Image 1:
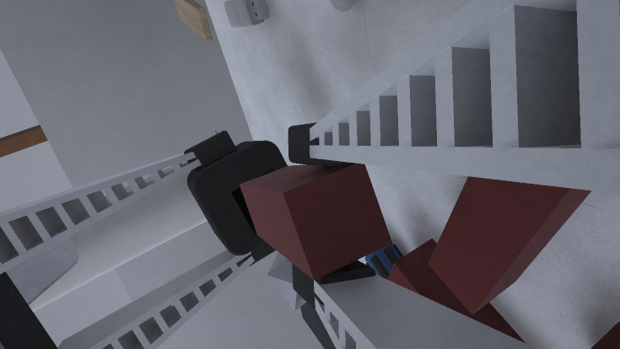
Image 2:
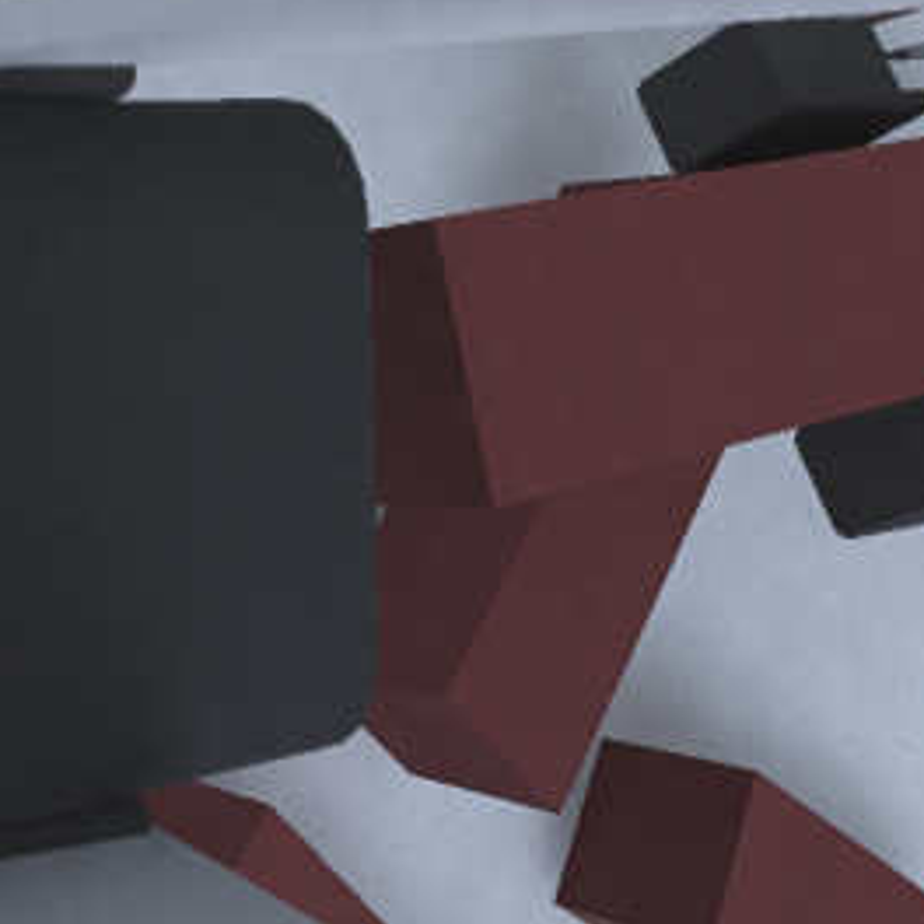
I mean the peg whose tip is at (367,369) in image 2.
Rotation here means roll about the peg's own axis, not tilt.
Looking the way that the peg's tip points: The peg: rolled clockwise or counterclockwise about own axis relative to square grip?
Counterclockwise
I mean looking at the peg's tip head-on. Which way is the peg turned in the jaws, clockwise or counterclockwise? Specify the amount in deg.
Clockwise, 17°
